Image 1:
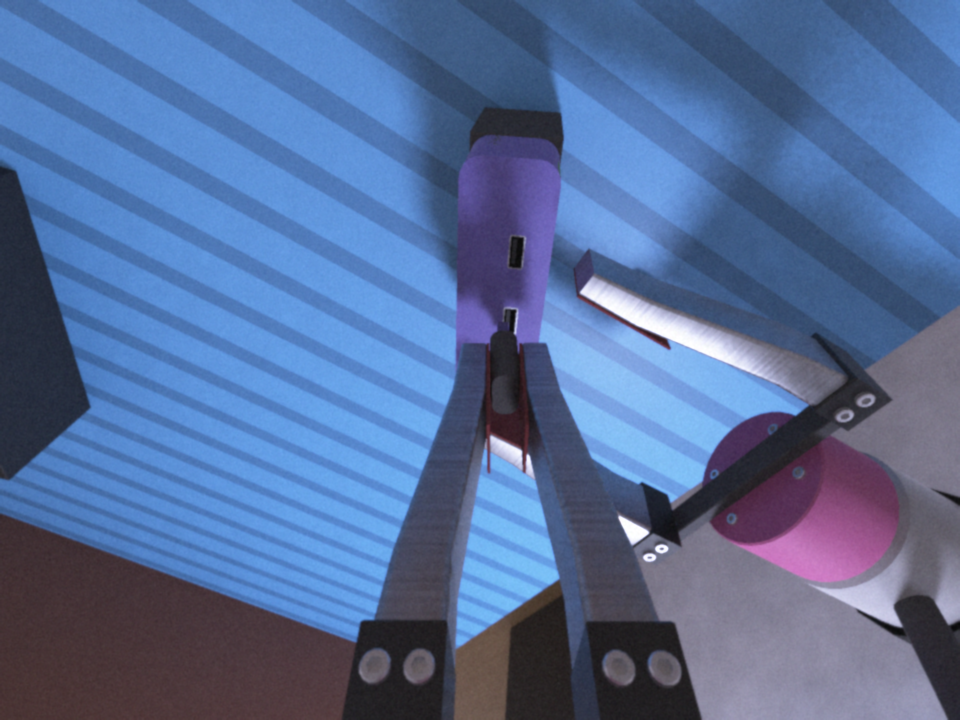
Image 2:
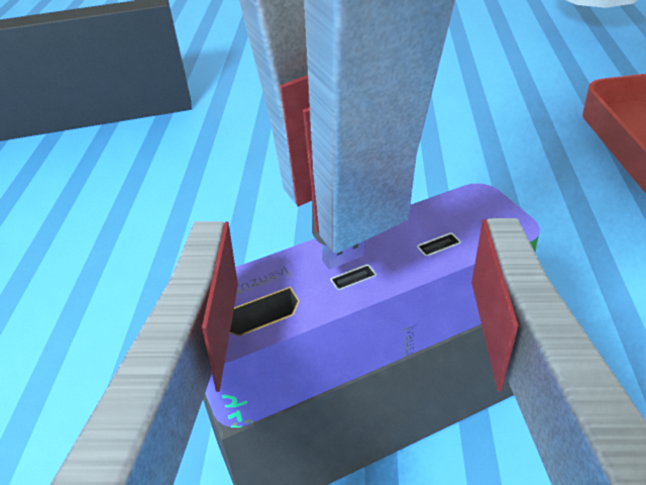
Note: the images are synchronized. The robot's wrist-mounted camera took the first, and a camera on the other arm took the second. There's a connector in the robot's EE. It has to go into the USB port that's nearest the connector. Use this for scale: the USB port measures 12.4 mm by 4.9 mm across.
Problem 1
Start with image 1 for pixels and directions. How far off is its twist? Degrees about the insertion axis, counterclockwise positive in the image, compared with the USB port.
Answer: +4
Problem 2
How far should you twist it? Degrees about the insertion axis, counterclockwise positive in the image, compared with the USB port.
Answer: -4
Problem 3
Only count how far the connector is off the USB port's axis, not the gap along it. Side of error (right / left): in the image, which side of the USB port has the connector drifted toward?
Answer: Left
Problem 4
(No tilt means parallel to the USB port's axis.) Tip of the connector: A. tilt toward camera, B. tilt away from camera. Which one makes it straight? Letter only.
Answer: A
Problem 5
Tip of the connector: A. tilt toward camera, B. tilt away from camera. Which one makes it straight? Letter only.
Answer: A
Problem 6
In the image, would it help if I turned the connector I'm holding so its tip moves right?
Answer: Yes
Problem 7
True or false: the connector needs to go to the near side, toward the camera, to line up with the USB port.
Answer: True
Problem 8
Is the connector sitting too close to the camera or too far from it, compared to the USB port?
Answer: Too far
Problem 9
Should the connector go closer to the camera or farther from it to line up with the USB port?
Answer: Closer
